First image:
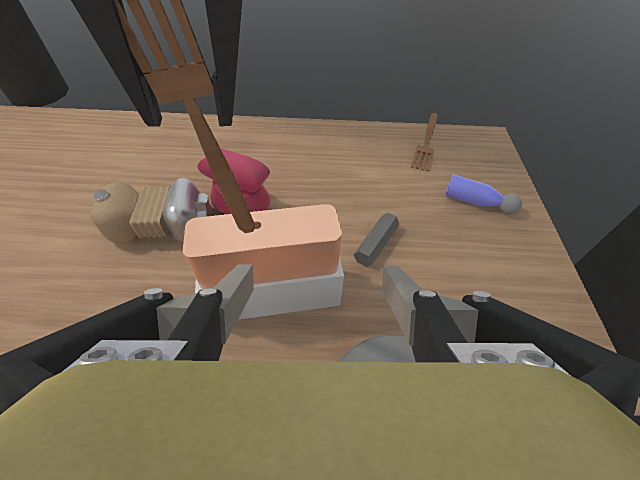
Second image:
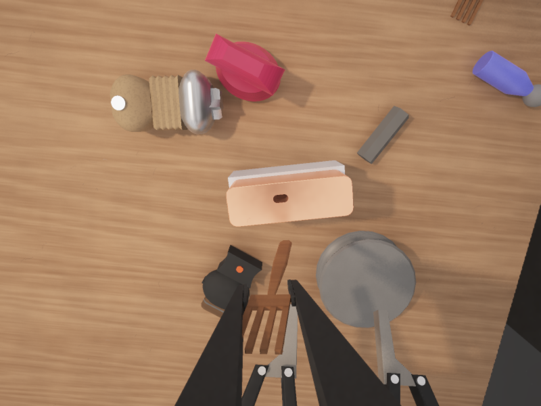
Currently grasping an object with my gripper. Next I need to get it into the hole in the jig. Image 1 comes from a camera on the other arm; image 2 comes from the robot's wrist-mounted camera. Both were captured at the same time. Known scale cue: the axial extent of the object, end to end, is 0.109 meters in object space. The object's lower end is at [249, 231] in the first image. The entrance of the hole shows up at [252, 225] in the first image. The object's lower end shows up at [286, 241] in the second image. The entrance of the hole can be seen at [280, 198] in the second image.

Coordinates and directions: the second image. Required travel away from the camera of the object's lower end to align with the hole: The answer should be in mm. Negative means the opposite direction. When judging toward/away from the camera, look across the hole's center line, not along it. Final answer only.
-24
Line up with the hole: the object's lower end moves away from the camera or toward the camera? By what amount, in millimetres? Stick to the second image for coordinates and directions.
toward, 24 mm
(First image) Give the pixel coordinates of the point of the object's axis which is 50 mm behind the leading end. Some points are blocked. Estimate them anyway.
[211, 149]
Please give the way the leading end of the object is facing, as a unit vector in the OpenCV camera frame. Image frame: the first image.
[0.11, 0.59, 0.80]
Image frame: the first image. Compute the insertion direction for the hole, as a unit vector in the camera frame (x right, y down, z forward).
[-0.02, 0.62, 0.79]
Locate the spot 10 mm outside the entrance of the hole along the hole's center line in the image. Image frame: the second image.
[281, 201]
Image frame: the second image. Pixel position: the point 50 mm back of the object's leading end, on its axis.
[276, 275]
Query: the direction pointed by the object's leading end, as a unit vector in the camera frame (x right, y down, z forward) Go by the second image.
[0.14, -0.24, 0.96]
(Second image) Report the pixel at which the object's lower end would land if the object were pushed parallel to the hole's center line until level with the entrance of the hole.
[284, 230]
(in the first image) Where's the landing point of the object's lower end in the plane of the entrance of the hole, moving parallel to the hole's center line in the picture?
[255, 258]
